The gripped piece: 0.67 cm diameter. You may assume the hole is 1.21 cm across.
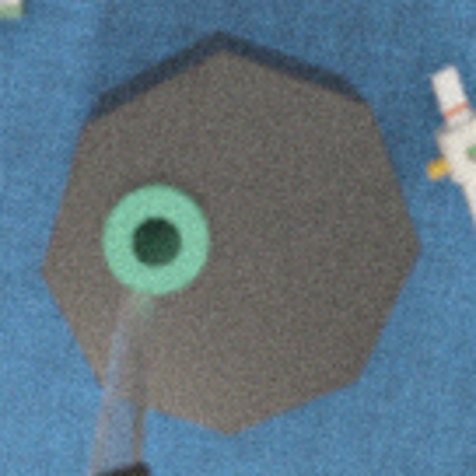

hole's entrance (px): [156, 242]
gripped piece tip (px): [137, 306]
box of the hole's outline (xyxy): [130, 216, 181, 268]
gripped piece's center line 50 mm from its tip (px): [128, 374]
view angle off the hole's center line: 14.6°
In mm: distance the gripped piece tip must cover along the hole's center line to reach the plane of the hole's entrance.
Can't tell exactly when looking along the axis: roughly 31 to 59 mm. A side view would help.
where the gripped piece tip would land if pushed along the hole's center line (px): [145, 243]
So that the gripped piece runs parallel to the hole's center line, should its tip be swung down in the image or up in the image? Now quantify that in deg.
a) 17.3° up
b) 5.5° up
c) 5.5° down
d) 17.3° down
b
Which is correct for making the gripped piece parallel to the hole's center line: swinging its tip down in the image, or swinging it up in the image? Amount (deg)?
up, 5.5°
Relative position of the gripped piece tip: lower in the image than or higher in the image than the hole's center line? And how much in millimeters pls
lower, 0.2 mm
